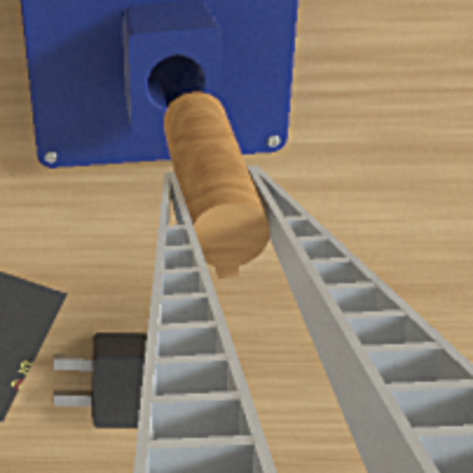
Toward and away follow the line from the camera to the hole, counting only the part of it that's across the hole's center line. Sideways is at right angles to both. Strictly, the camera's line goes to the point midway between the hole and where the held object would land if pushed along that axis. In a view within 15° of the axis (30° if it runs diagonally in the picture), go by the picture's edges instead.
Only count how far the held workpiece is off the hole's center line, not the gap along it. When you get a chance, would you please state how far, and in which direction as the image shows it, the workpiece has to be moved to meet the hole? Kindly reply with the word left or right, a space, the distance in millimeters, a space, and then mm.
left 1.5 mm

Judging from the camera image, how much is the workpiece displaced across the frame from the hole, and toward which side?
1.5 mm toward the right

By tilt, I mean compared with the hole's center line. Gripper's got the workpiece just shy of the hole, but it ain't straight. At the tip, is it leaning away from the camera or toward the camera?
Toward

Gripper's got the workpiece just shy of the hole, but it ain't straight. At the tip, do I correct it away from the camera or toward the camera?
Away

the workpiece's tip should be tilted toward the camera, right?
no
